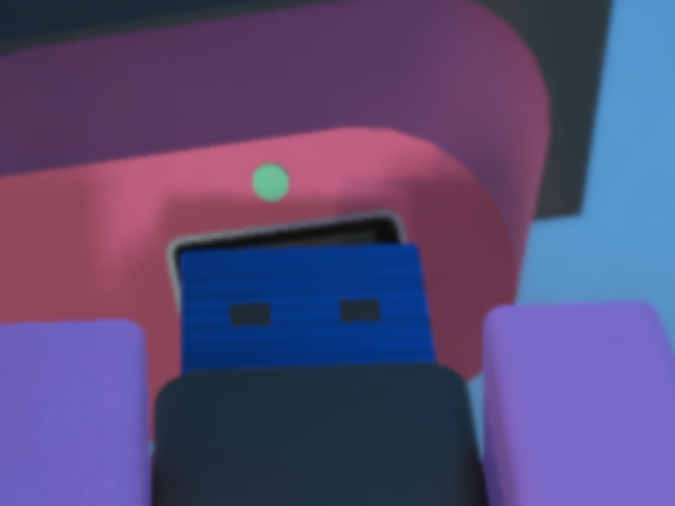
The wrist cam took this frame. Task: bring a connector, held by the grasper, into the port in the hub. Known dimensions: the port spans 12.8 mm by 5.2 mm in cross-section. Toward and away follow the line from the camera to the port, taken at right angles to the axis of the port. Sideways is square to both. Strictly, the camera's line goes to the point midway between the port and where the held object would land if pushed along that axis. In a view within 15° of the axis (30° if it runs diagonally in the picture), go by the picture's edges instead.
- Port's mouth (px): (291, 275)
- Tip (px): (300, 283)
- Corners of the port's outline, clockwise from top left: (170, 244), (395, 213), (414, 307), (190, 336)
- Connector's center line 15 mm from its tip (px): (315, 480)
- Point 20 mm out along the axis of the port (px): (220, 443)
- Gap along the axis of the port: 10.4 mm
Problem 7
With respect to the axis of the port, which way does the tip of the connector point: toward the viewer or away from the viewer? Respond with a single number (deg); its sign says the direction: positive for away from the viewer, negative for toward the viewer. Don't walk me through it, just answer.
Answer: -6
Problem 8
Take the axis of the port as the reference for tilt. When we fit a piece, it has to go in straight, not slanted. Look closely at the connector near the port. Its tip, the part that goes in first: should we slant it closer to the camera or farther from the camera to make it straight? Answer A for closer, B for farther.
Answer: B
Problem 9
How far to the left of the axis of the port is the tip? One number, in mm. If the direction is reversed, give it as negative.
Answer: -0.6
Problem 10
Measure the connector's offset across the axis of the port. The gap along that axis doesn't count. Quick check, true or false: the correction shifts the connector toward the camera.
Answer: False
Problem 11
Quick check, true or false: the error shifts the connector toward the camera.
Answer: True
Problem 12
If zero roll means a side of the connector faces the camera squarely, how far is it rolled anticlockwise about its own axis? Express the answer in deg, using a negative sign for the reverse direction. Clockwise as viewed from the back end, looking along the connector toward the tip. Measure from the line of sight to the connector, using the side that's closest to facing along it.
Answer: -3
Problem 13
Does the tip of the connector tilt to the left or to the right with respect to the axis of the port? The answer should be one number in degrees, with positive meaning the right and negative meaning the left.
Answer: -15
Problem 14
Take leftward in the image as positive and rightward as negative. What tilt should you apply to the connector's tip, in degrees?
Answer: -15°
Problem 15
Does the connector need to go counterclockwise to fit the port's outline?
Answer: Yes
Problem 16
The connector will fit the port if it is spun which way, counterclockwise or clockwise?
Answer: counterclockwise
